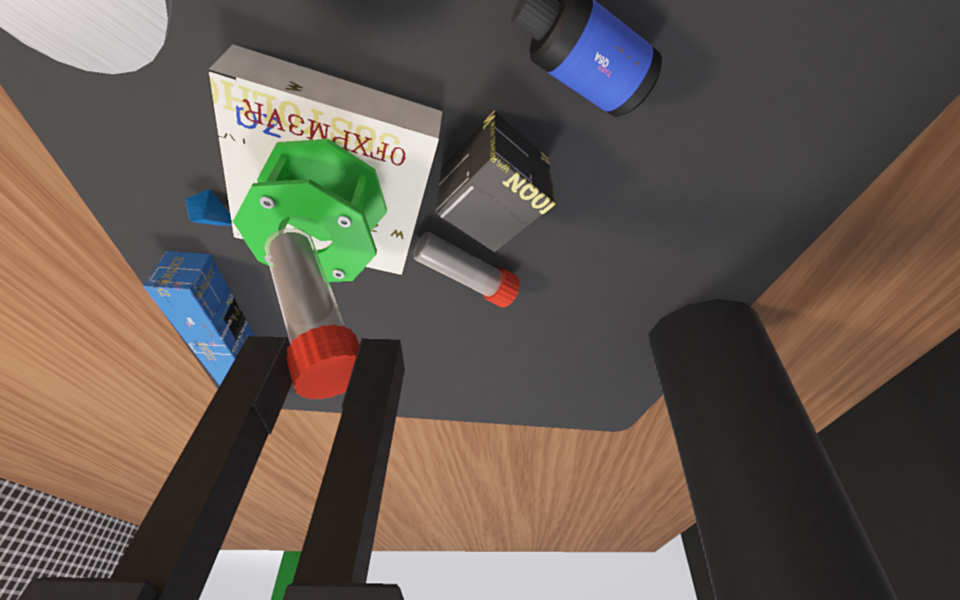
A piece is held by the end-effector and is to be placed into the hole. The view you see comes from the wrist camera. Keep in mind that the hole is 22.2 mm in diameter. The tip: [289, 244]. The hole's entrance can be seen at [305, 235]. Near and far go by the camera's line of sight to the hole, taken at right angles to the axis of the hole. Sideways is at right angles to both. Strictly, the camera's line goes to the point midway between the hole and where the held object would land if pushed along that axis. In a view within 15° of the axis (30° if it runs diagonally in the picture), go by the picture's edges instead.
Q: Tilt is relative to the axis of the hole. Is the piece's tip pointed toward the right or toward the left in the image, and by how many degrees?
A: Toward the left, 24°
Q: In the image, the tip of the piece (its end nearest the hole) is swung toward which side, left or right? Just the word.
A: left
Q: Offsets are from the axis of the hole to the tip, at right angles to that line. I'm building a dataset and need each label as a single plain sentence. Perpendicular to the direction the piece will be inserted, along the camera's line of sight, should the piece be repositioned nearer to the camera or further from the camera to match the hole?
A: It should be repositioned further from the camera.
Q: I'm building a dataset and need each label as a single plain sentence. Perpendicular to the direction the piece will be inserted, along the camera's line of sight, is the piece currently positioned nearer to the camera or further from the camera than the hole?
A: It is positioned nearer to the camera.
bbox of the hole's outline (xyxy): [278, 215, 331, 254]
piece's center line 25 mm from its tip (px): [303, 286]
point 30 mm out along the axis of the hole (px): [284, 287]
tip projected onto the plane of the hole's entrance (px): [297, 225]
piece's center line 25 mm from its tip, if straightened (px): [269, 290]
